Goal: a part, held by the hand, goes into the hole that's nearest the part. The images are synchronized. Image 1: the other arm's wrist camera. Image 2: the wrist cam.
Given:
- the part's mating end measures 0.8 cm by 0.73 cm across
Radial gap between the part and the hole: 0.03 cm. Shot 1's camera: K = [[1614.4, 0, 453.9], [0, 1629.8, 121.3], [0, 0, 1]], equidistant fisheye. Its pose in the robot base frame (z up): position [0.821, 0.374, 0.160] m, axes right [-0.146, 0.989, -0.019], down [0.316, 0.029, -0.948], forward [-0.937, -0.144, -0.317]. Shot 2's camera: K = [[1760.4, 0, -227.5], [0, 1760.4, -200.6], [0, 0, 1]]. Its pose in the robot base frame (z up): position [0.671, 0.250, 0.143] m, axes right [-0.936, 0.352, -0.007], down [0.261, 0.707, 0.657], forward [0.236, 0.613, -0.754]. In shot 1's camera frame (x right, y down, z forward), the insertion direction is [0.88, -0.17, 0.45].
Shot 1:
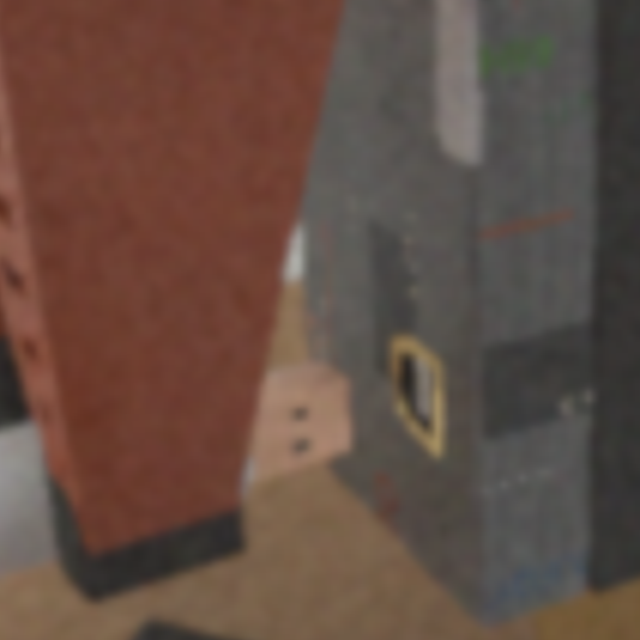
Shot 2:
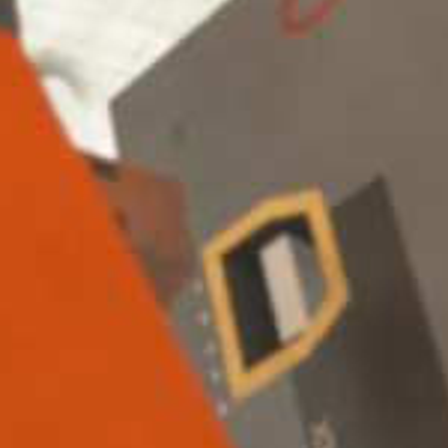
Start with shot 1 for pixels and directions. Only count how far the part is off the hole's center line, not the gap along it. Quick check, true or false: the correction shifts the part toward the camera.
False
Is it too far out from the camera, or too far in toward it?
Too far in toward the camera, 1 mm.
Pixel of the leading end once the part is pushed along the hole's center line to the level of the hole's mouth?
[416, 376]
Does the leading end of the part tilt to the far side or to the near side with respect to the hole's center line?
far side
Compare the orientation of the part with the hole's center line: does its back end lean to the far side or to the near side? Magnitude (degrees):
5° to the near side
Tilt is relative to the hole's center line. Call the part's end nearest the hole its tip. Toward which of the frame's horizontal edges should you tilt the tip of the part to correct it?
Toward the bottom edge
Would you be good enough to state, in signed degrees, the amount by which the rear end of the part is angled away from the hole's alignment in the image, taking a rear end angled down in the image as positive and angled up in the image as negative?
+3°
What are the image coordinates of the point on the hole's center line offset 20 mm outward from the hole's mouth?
[236, 437]
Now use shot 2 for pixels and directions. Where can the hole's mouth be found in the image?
[274, 283]
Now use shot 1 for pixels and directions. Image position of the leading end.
[331, 399]
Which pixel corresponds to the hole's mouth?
[416, 389]
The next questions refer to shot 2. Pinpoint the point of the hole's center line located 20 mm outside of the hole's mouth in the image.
[11, 174]
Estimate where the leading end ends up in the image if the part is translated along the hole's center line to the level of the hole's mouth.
[279, 305]
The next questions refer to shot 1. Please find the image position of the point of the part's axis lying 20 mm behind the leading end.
[152, 457]
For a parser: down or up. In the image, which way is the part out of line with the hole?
up
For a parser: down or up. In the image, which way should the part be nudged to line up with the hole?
down
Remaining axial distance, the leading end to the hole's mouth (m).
0.010 m
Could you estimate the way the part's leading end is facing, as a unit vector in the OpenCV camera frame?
[0.82, -0.20, 0.54]
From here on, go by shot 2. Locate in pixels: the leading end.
[156, 255]
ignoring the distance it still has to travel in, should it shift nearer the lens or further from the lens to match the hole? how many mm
further from the lens, 1 mm
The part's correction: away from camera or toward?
Away from the camera.
